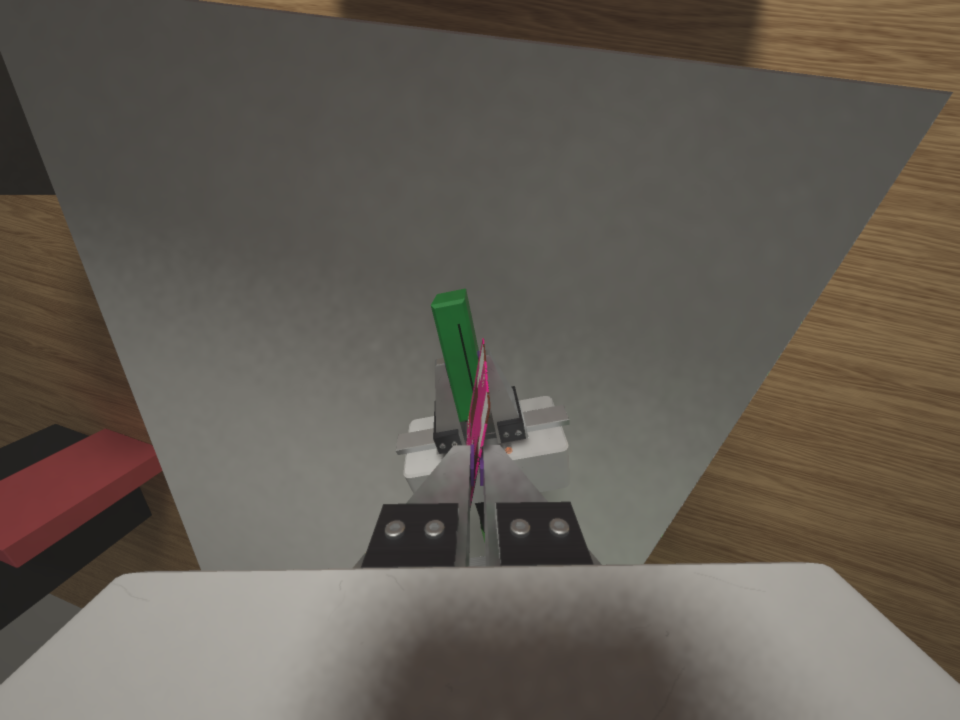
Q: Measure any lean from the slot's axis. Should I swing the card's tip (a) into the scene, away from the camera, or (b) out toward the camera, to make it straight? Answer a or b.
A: b
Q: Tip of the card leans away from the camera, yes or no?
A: Yes
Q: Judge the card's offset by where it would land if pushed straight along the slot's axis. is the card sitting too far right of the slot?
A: yes
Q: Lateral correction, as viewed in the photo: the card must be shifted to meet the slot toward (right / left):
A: Left
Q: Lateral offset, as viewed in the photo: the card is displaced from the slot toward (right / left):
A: Right
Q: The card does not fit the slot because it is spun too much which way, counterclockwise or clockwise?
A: clockwise
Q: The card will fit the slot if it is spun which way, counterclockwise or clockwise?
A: counterclockwise
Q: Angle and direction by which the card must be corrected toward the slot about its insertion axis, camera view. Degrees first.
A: 20.6° counterclockwise
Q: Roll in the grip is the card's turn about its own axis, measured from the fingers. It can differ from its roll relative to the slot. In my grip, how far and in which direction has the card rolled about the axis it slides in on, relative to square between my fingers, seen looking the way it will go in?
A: 9.8° clockwise
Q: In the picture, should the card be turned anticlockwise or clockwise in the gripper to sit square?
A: anticlockwise
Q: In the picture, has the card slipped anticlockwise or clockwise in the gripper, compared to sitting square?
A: clockwise
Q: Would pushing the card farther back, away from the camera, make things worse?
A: Yes
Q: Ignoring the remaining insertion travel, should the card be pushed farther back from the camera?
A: No.
